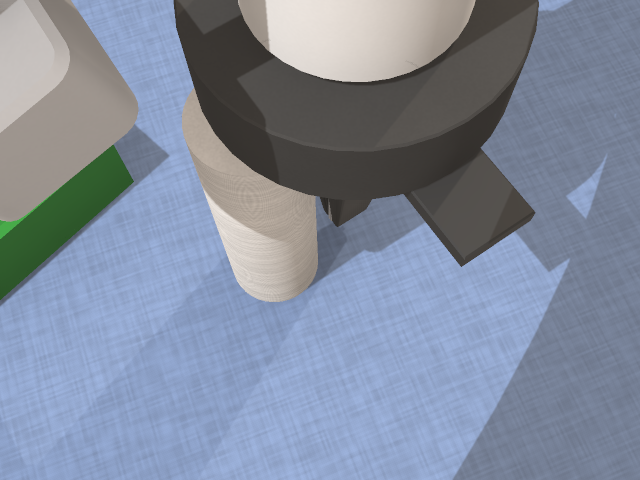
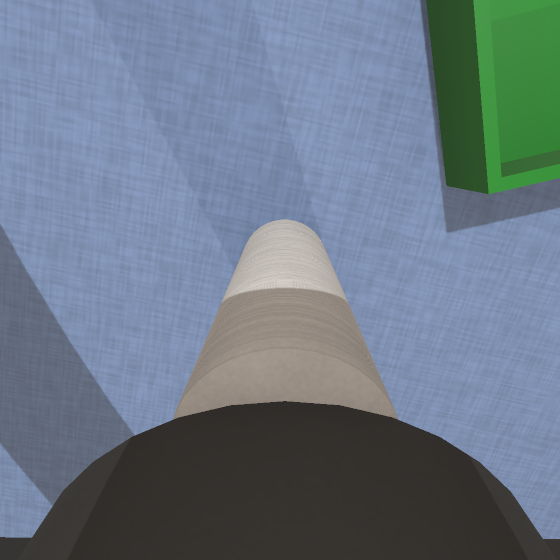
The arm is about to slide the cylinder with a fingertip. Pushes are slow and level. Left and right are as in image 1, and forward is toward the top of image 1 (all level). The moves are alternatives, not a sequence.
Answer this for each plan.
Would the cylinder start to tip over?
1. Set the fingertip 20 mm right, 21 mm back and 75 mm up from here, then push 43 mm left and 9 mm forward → Yes.
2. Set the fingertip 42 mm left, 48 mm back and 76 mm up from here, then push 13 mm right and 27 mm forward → Yes.
